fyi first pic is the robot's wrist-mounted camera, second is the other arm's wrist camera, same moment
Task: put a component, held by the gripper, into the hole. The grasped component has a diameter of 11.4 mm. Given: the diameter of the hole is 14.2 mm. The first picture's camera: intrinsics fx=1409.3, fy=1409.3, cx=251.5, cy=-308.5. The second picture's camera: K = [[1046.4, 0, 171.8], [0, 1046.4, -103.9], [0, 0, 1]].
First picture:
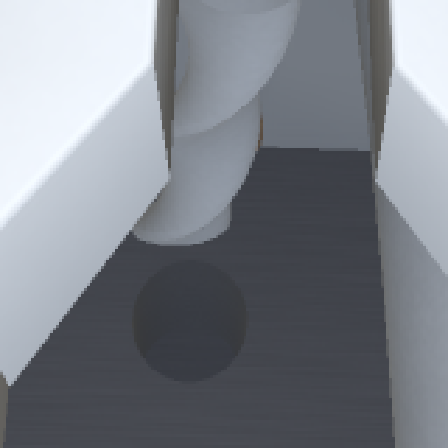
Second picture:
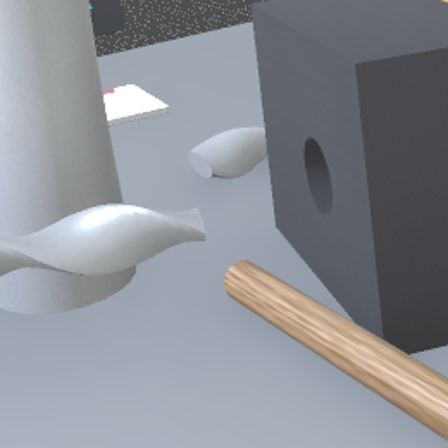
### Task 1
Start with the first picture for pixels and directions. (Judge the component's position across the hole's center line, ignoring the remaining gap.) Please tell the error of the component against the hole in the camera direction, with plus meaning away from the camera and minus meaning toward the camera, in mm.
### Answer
+4.0 mm

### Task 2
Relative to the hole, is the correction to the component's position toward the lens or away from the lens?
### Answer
Toward the lens

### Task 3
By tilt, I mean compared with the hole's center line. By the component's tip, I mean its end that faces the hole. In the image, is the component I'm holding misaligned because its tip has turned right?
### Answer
No

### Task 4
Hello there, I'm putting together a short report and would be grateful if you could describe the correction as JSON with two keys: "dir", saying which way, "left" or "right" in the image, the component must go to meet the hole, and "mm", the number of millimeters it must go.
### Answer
{"dir": "right", "mm": 1.0}

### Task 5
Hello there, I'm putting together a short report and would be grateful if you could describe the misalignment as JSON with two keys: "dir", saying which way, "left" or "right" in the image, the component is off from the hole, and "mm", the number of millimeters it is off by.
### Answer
{"dir": "left", "mm": 1.0}
